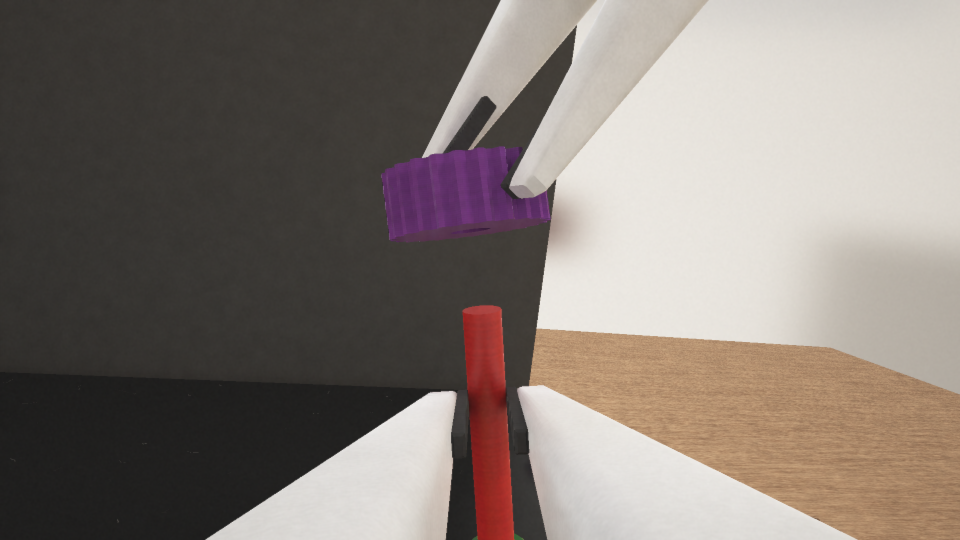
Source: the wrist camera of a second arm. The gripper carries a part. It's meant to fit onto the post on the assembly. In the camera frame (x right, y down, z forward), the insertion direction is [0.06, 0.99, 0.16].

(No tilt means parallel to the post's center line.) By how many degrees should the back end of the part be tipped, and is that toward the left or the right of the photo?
3.8°, toward the right.
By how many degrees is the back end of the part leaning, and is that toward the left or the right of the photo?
3.8°, toward the left.
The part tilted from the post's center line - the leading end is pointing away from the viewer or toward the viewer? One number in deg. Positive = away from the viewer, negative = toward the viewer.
-10.1
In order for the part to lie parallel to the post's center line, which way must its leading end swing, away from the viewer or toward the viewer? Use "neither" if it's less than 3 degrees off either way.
away
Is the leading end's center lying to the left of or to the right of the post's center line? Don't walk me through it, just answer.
left
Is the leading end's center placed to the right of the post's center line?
no
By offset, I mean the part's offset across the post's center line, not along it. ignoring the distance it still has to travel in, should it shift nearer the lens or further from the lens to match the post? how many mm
nearer the lens, 2.5 mm
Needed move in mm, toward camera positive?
2.5 mm
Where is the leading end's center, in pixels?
(470, 230)
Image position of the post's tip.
(481, 309)
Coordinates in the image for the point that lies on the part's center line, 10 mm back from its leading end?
(464, 185)
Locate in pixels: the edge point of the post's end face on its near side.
(482, 314)
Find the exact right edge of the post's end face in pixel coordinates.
(501, 308)
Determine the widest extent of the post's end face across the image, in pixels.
39 px
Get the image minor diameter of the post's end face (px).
9 px
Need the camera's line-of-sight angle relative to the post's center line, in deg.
77.0 degrees
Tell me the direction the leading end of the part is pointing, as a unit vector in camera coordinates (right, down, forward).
[0.13, 0.99, -0.02]
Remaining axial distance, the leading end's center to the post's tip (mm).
17.1 mm
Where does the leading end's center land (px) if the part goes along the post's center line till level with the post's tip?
(475, 307)
